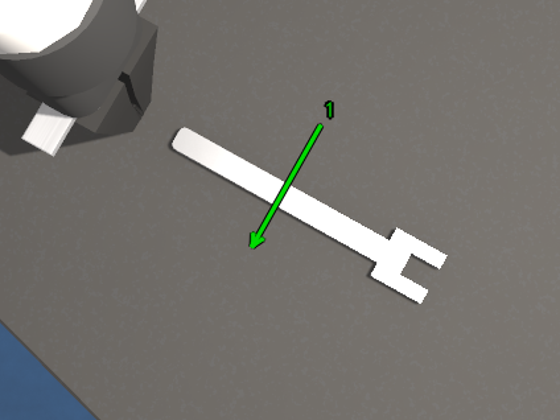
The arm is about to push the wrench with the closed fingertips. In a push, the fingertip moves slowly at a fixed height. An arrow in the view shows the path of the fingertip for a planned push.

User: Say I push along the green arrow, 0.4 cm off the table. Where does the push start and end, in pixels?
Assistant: From (320, 126) to (252, 245)

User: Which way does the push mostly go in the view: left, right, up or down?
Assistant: down

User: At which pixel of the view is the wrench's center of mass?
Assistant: (315, 214)

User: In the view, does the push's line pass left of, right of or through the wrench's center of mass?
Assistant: Left of it

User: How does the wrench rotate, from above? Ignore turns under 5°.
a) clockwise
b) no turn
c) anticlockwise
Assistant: c
